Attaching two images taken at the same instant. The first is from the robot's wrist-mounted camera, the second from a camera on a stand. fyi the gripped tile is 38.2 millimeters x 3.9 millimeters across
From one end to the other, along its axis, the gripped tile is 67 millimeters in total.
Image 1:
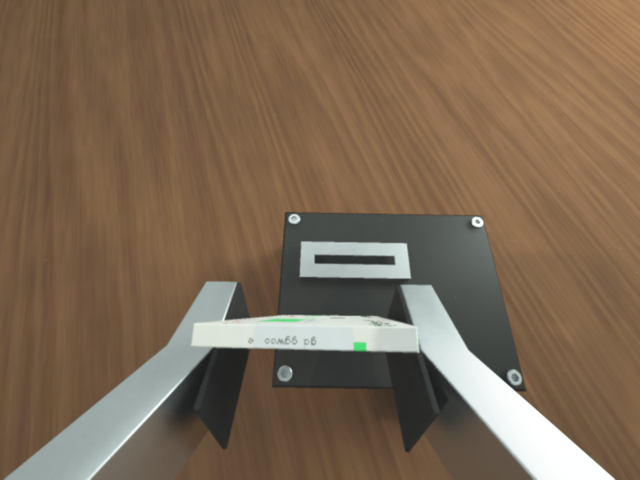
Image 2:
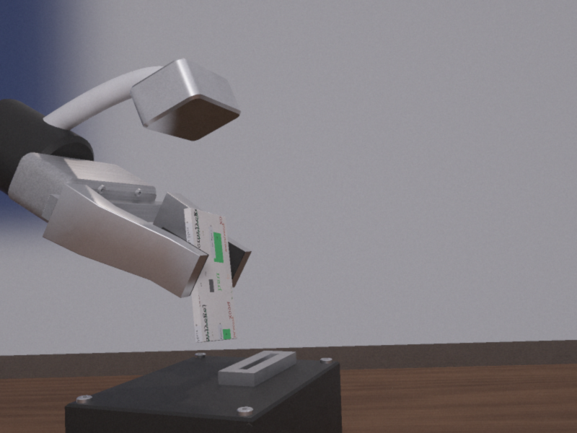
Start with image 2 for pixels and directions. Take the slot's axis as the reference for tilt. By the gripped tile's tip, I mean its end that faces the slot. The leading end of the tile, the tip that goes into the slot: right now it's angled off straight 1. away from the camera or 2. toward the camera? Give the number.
2

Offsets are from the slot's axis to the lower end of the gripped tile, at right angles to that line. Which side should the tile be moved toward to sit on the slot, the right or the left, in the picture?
right

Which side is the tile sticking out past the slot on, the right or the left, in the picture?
left

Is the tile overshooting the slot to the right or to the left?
left

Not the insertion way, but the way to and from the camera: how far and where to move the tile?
23.9 mm closer to the camera

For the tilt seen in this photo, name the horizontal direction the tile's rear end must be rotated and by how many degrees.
Right, 4°

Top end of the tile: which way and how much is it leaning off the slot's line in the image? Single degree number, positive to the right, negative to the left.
-4°
